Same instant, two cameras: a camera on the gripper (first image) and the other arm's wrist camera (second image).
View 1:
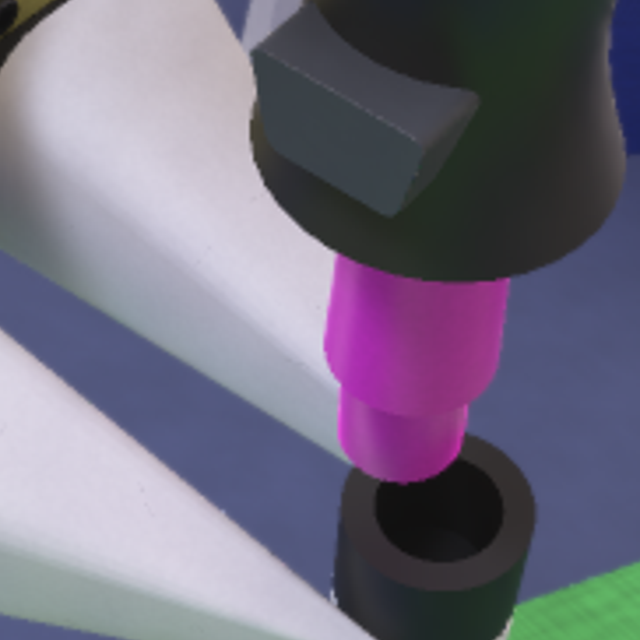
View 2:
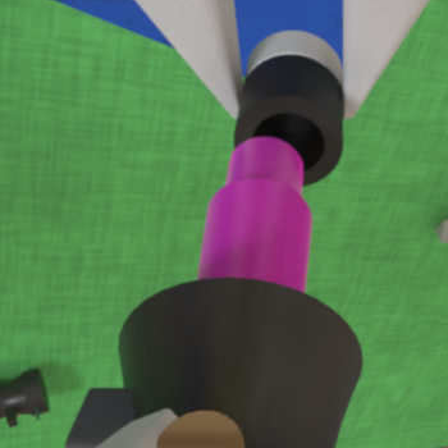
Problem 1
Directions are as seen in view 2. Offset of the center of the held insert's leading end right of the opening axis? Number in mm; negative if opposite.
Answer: -3.1
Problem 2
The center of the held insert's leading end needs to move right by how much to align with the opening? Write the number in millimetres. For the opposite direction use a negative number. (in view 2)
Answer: 3.1
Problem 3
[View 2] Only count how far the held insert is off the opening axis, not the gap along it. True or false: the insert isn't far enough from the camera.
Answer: True
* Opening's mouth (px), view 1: (439, 507)
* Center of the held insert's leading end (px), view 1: (399, 433)
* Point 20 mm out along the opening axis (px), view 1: (461, 383)
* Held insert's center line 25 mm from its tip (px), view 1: (424, 255)
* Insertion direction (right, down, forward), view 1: [-0.18, 0.59, 0.79]
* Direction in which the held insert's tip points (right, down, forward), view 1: [-0.18, 0.59, 0.79]
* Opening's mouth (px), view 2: (288, 144)
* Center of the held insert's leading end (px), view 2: (266, 166)
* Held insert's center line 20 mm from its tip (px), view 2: (255, 253)
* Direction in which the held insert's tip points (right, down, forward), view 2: [0.00, -0.70, 0.71]
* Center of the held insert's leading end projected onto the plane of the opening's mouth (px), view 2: (272, 124)
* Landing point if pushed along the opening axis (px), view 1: (389, 503)
